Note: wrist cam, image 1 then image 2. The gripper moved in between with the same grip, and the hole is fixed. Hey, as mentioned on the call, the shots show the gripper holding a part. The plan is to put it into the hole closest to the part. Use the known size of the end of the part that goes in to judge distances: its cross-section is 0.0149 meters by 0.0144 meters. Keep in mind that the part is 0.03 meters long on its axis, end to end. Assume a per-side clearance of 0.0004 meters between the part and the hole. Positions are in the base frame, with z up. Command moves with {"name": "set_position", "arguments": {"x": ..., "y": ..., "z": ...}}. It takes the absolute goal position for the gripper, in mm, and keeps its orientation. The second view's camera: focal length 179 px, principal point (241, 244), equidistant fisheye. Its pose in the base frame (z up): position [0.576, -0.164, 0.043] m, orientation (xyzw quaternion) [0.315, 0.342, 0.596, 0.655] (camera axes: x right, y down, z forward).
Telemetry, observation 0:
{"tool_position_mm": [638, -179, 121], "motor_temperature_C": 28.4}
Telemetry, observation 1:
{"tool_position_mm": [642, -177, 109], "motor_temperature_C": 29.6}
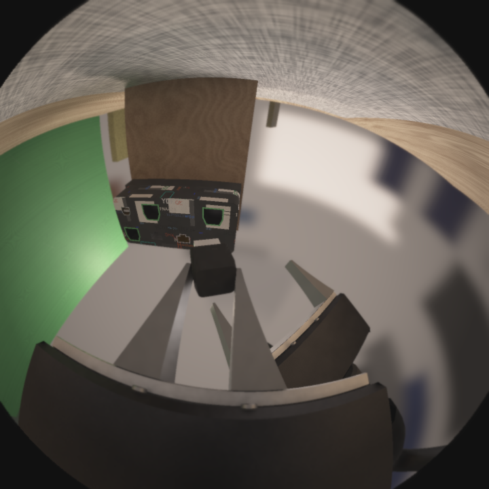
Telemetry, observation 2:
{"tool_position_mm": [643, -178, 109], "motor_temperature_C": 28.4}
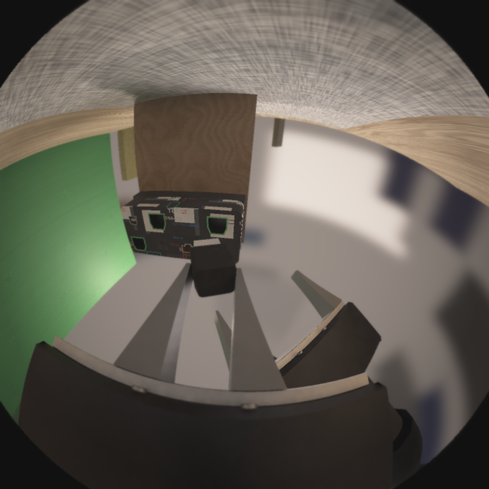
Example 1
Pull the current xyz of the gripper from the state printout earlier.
[643, -178, 109]
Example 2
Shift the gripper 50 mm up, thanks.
{"name": "set_position", "arguments": {"x": 643, "y": -178, "z": 159}}
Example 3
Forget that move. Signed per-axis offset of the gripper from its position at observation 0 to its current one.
[5, 1, -12]
